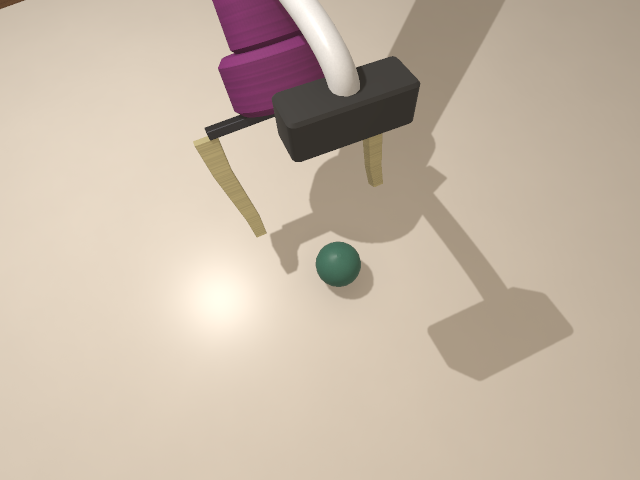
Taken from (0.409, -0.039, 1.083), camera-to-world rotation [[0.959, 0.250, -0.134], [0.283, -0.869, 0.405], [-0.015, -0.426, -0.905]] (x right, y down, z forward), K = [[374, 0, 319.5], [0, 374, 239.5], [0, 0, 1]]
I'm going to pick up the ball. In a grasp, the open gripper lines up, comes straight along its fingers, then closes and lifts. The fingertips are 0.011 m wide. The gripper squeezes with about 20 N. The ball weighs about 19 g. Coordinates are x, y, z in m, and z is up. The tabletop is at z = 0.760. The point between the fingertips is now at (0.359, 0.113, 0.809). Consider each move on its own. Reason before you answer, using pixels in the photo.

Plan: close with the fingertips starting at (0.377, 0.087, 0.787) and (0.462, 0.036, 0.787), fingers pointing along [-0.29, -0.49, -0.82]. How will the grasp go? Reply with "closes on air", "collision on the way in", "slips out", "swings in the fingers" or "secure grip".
Open fingertips: (331, 250) and (419, 335)
Their height above the table: 0.027 m
Way in: a finger hits the ball at (337, 242).
Answer: collision on the way in

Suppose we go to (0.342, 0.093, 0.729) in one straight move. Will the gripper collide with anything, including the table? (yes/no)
Path of the gripper's tip: (319, 207) to (299, 258)
Height above the table: 0.049 m to -0.031 m
After 0.049 m, a finger hits the table at (357, 213).
Answer: yes

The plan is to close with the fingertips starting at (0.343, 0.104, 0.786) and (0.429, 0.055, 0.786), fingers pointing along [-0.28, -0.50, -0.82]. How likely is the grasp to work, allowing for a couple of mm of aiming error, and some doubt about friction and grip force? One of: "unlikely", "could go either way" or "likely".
Open fingertips: (299, 224) and (382, 301)
Their height above the table: 0.026 m
Way in: clear.
The fingers overlap it by 0.014 m from their tips.
Width at the pads: 0.037 m
Once gripped, the pads press on it about 15° from head-on.
Weight: about 19 g
Center of mass: (338, 264)
The pads can hold that.
Answer: likely

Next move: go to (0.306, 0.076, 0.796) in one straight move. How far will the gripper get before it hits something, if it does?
Path of the gripper's tip: (319, 207) to (247, 235)
Height above the table: 0.049 m to 0.036 m
Nothing is in the way.
Answer: All the way

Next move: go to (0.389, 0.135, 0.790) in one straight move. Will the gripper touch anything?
Path of the gripper's tip: (319, 207) to (358, 205)
Height above the table: 0.049 m to 0.030 m
Nothing is in the way.
Answer: No
